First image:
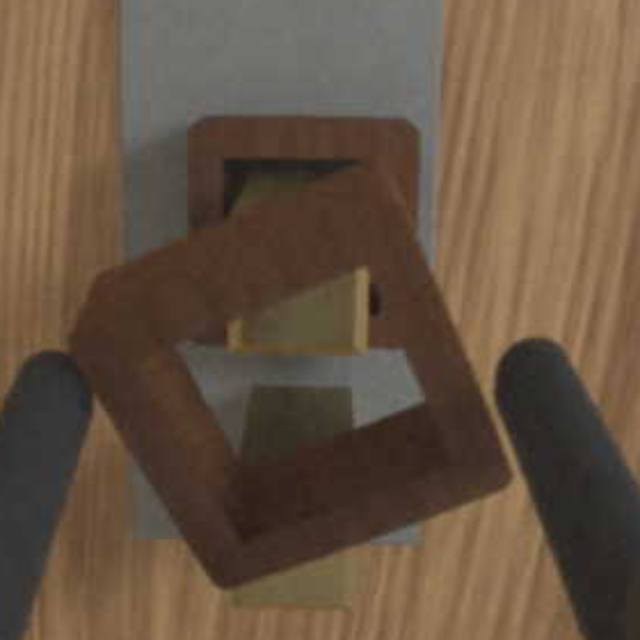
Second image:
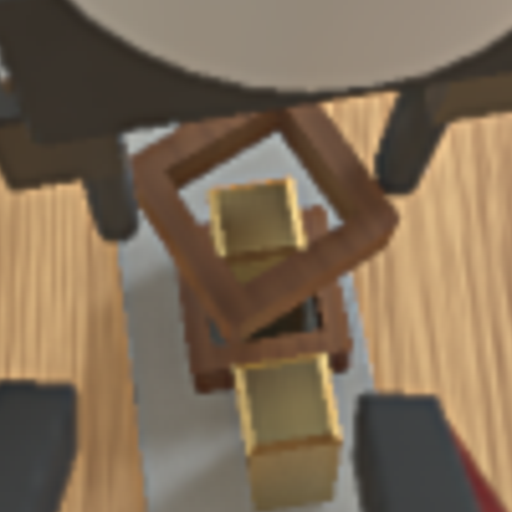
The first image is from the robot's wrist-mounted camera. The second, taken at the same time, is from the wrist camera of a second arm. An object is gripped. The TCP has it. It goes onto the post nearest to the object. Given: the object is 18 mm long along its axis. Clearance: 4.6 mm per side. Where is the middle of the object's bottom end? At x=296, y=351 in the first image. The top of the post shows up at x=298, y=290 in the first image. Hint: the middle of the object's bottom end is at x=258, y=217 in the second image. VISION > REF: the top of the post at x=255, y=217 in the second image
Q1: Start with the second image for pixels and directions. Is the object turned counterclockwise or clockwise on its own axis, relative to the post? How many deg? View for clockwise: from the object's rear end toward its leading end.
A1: counterclockwise, 25 degrees
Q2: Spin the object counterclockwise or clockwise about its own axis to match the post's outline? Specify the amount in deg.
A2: clockwise, 25 degrees
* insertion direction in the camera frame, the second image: [0.03, 0.43, 0.90]
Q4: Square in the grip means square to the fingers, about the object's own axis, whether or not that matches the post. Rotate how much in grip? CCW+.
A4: -23°
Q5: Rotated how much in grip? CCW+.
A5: +23°
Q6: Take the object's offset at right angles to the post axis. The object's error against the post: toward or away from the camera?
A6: Toward
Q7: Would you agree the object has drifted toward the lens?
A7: Yes
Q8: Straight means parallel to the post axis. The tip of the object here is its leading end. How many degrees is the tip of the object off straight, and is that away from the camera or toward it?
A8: 9°, away from the camera
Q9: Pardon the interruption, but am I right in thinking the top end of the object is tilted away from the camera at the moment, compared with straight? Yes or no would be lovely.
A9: No
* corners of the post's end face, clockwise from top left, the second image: x=215, y=191, x=285, y=180, x=297, y=244, x=225, y=254
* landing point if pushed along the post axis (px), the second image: x=260, y=239
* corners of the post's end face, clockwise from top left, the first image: x=240, y=233, x=357, y=235, x=354, y=347, x=240, y=344
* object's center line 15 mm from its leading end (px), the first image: x=298, y=403
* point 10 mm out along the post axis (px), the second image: x=254, y=197
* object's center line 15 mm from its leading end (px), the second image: x=261, y=195
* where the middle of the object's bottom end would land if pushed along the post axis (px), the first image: x=298, y=328
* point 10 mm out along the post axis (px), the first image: x=296, y=308
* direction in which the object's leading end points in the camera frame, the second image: [-0.04, 0.29, 0.96]
